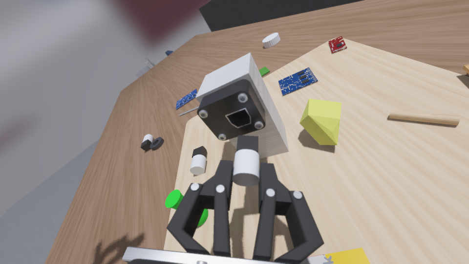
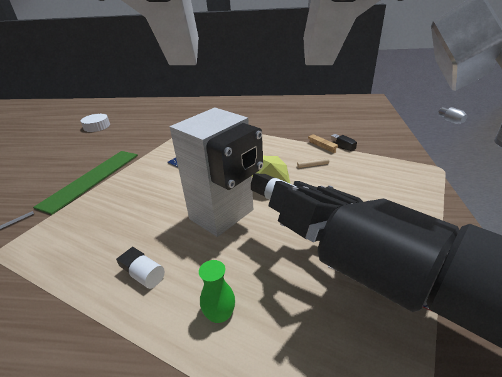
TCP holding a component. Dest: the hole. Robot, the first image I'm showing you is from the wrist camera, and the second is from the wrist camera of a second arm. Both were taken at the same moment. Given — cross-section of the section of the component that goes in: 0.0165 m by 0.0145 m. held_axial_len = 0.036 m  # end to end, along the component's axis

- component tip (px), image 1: (247, 141)
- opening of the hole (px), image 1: (239, 119)
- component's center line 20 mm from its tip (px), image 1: (246, 161)
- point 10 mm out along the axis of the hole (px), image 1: (238, 127)
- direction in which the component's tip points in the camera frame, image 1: [0.09, -0.69, 0.72]
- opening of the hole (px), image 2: (249, 158)
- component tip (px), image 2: (257, 181)
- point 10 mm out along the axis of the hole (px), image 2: (258, 162)
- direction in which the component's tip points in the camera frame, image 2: [-0.75, -0.35, 0.56]
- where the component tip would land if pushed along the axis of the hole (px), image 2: (249, 178)
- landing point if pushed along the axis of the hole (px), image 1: (248, 134)
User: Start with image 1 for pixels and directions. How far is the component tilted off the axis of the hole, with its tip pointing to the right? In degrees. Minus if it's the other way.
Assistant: 0
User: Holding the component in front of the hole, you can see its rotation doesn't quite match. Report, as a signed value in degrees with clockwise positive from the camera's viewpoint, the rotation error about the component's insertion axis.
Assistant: +28 degrees
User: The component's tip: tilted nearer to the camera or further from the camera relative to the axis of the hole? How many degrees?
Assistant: 0°
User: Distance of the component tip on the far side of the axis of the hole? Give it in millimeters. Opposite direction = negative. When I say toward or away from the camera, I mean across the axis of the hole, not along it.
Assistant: 17
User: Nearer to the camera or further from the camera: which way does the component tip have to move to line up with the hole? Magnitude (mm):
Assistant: 17 mm nearer
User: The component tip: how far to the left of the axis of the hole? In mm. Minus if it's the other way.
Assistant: -8
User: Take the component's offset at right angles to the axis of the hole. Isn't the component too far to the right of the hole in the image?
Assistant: Yes
